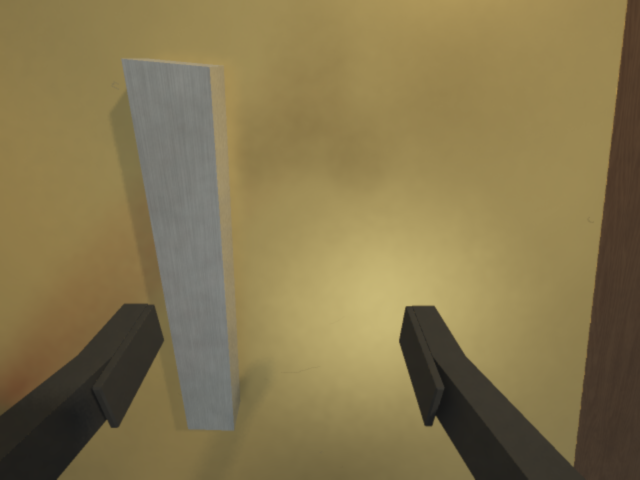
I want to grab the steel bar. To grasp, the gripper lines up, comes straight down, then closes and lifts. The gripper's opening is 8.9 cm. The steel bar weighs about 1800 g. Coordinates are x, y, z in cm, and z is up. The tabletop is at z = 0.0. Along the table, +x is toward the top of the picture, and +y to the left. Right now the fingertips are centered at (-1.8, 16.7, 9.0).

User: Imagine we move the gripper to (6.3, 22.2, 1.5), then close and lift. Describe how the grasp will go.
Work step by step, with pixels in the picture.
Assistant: Open fingertips: (59, 66) and (261, 72)
Their height above the table: 1.5 cm
Way in: clear.
The fingers overlap it by 1.1 cm from their tips.
Width at the pads: 3.6 cm
Once gripped, the pads press on it head-on.
Weight: about 1800 g
Center of mass: (201, 290), 12.4 cm horizontally from the middle of where it's gripped
That's more twist than the pads can resist.
Answer: It swings in the fingers, since they grip too far from its center of mass.
